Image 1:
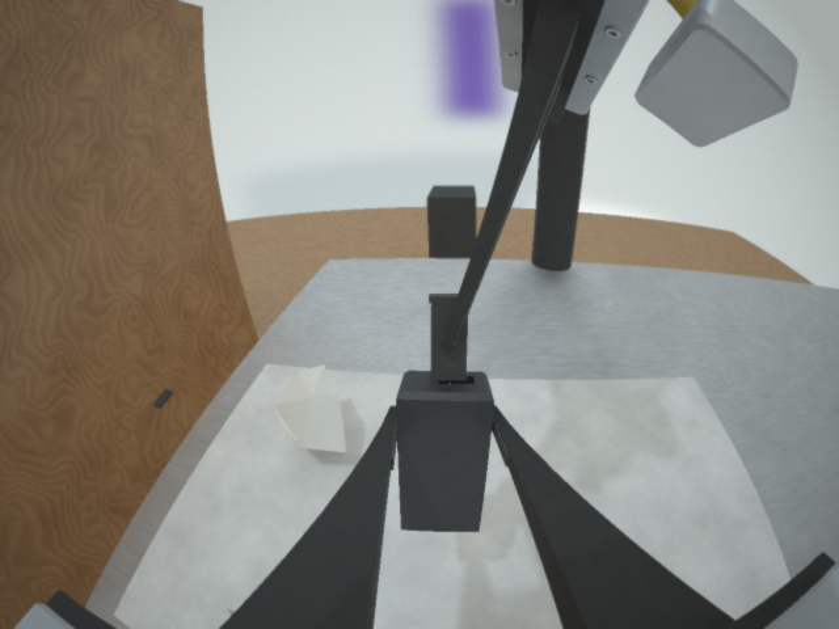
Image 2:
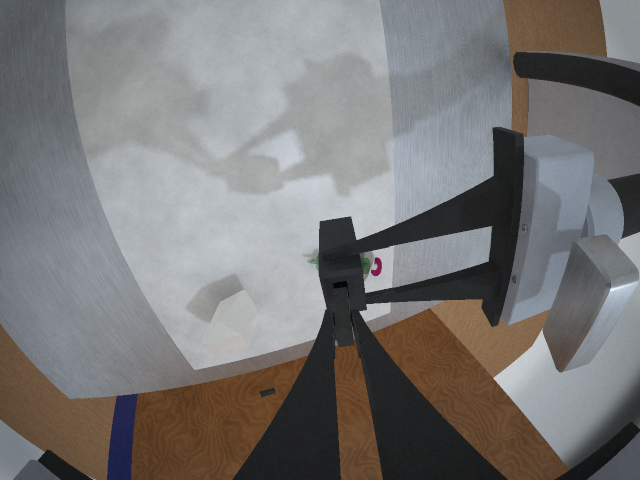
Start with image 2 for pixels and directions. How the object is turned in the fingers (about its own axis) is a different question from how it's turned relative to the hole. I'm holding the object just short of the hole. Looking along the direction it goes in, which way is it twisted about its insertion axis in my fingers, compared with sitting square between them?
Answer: Counterclockwise
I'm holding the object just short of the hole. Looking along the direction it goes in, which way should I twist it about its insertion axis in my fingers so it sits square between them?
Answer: Clockwise
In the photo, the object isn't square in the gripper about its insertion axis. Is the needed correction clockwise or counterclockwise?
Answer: Clockwise
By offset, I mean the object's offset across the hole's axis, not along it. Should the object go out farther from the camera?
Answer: No
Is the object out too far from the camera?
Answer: Yes
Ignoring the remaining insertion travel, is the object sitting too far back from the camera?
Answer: Yes.
